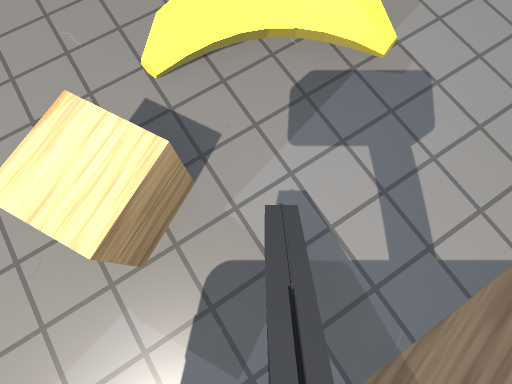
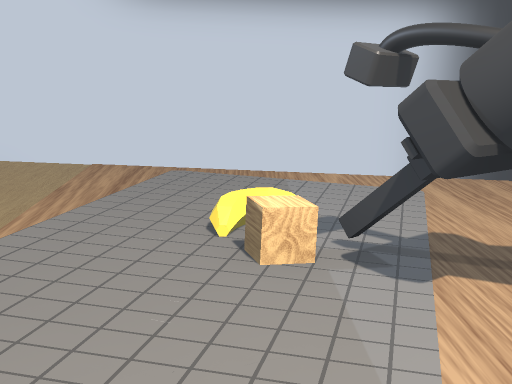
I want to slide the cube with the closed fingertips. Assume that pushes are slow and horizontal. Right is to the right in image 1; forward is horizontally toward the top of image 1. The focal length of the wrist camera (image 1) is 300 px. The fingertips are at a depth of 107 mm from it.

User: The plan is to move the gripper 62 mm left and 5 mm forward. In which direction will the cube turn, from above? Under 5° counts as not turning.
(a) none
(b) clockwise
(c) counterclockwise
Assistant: b
